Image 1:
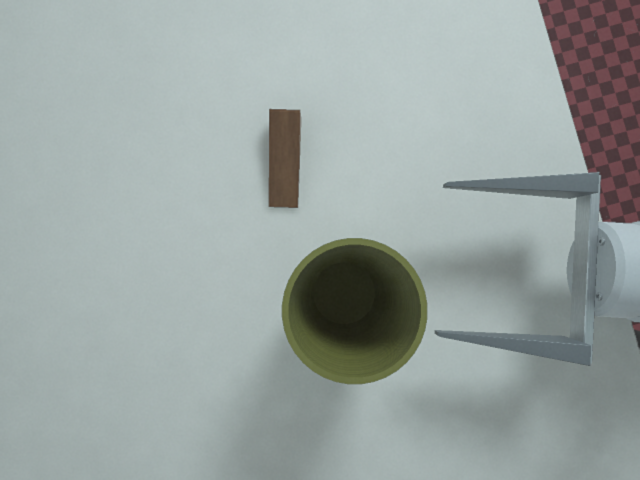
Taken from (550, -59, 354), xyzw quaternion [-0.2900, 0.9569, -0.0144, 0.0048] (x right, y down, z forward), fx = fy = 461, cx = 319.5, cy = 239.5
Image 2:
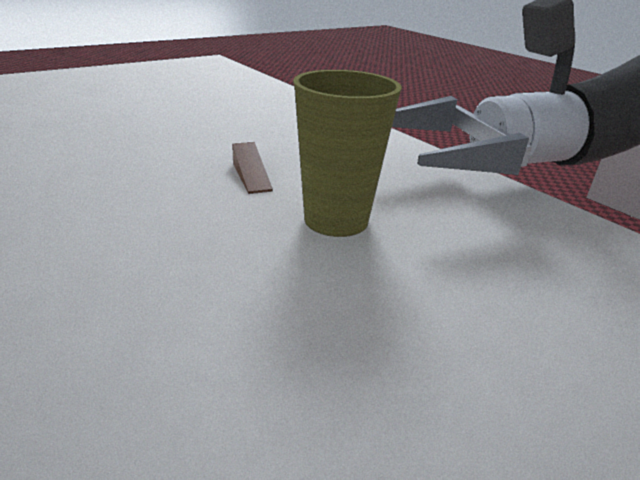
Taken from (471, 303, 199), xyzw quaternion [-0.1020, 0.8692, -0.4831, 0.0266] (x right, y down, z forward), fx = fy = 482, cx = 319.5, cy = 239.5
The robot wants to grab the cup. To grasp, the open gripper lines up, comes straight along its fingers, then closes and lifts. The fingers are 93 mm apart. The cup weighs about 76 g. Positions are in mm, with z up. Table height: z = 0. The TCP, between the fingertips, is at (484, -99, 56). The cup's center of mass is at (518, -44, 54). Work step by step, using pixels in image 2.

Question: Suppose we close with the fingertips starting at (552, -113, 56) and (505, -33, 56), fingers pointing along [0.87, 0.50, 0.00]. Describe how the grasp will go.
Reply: Open fingertips: (317, 123) and (355, 164)
Their height above the table: 56 mm
Way in: a finger hits the cup at (383, 157).
Answer: A finger hits the cup on the way in.
